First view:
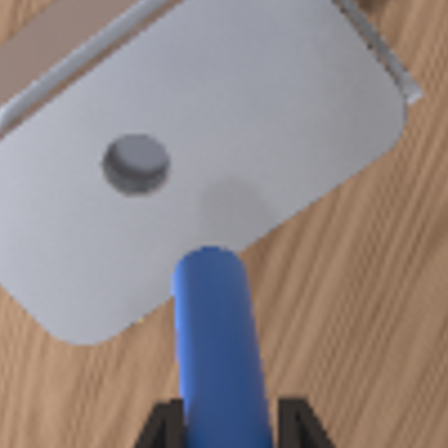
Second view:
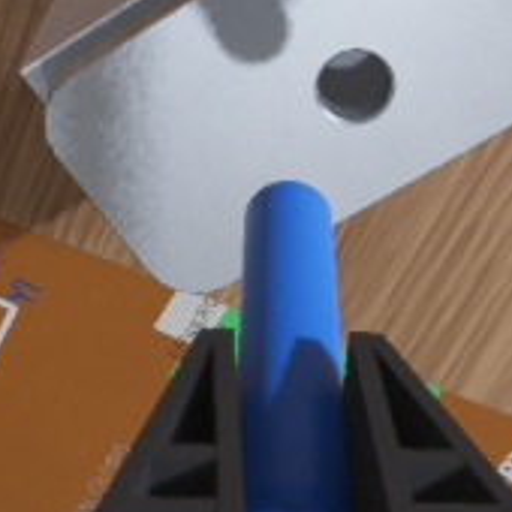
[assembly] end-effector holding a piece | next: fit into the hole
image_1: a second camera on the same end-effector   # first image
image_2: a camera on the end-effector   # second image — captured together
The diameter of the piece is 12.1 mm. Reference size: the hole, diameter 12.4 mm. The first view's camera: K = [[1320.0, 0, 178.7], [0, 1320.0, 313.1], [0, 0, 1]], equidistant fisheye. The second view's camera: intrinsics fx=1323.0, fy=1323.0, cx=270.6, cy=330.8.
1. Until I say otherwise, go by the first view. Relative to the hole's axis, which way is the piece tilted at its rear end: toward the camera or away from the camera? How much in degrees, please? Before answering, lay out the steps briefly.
Leading end at x=209, y=274
30 mm back along its center line: x=221, y=379
If it were straight, that would be at x=211, y=381
The difference has a component of 1.7 px toward the camera
At about 5.72 px/mm, that's 1.7 / 5.72 = 0.3 mm
Its rear end leans asin(0.3 / 30) = 1° that way, so its leading end points away from the camera
Answer: Toward, 1 degree

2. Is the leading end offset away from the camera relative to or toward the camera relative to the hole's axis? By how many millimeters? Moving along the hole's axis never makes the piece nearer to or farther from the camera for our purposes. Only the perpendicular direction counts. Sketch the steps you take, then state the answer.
The first view: leading end at x=209, y=274, hole at x=137, y=166
The second view: leading end at x=288, y=214, hole at x=354, y=87
Let g be the gap along the axis, d the offset away from the first view's camera, and s the offset to the right in the first view
s ≈ 13.4 mm
In the first view it looks 16.5 mm out along the axis: 0.44 g + 0.9 d - 0.05 s = 16.5
In the second view it looks 14.6 mm out along the axis: 0.41 g - 0.84 d - 0.36 s = 14.6
Solving: g = 43.2 mm, d = -2.0 mm
Answer: Toward, 2.0 mm

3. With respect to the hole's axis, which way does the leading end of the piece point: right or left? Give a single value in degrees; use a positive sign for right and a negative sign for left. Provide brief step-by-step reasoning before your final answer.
Leading end at x=209, y=274
30 mm back along its center line: x=221, y=379
If it were straight, that would be at x=211, y=381
The difference has a component of 10.5 px right
At about 6.98 px/mm, that's 10.5 / 6.98 = 1.5 mm
Its rear end leans asin(1.5 / 30) = 3° that way, so its leading end points left
Answer: -3
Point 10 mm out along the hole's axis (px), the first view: x=135, y=189
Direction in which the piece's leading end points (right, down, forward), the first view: [-0.04, -0.53, 0.85]
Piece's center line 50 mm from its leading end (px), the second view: x=289, y=438
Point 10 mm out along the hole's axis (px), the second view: x=360, y=112
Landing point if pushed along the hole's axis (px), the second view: x=273, y=89
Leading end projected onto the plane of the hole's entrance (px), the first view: x=207, y=159

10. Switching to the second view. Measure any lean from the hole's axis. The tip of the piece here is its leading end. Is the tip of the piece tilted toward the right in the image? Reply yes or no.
yes

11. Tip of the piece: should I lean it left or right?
Left.
